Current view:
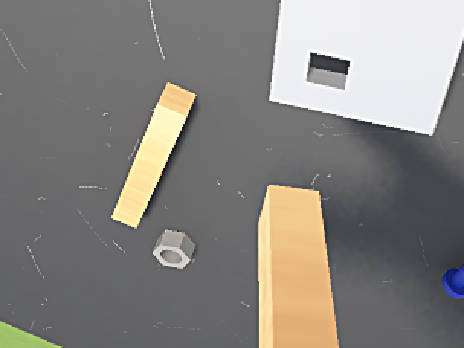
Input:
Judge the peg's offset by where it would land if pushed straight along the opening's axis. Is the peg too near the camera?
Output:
Yes

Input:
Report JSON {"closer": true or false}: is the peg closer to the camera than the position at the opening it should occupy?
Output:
{"closer": true}

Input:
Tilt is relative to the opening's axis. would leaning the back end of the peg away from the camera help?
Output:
yes

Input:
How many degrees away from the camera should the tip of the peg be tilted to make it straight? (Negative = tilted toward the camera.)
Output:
-14°

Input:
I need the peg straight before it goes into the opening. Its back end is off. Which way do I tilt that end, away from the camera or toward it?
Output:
Away from the camera.

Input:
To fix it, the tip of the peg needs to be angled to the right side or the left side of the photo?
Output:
It needs to be angled to the right side.

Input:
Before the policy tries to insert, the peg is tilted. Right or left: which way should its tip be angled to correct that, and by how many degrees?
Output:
Right, 12 degrees

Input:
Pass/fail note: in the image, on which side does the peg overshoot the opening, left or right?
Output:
Left

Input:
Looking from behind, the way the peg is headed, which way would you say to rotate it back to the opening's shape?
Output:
Counterclockwise.

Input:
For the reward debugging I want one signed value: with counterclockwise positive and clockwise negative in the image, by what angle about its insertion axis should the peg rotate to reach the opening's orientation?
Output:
6°

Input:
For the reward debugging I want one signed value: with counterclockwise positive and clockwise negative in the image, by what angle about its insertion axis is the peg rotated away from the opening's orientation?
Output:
-6°
